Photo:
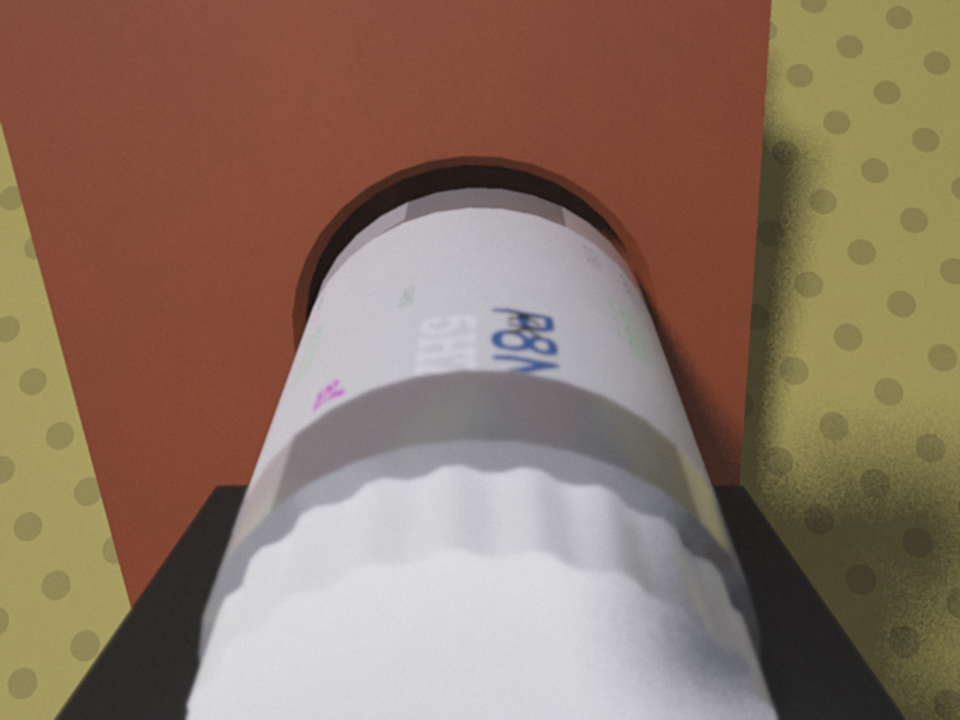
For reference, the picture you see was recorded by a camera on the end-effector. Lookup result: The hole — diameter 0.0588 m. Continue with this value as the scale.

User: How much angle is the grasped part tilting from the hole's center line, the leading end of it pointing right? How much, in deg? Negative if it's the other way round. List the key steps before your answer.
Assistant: Leading end at (480, 347)
50 mm back along its center line: (480, 522)
If it were straight, that would be at (481, 522)
The difference has a component of 1.0 px left
At about 8.0 px/mm, that's 1.0 / 8.0 = 0.1 mm
Its back end leans asin(0.1 / 50) = 0° that way
Final answer: 0
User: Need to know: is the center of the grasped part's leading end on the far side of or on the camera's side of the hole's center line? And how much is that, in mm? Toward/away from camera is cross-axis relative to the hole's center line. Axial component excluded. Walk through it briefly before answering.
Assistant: Leading end at (480, 347), hole at (475, 335)
Gap along the axis ≈ 4.0 mm
Pushed straight in, it lands at (480, 336)
Its miss has a component of 1.7 px away from the camera
Scale that way ≈ 5.26 px/mm
Offset = 1.7 / 5.26 = 0.3 mm
Final answer: Far side, 0.3 mm
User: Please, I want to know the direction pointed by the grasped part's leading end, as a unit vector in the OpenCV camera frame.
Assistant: [0.00, -0.45, 0.89]
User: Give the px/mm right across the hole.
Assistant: 5.8
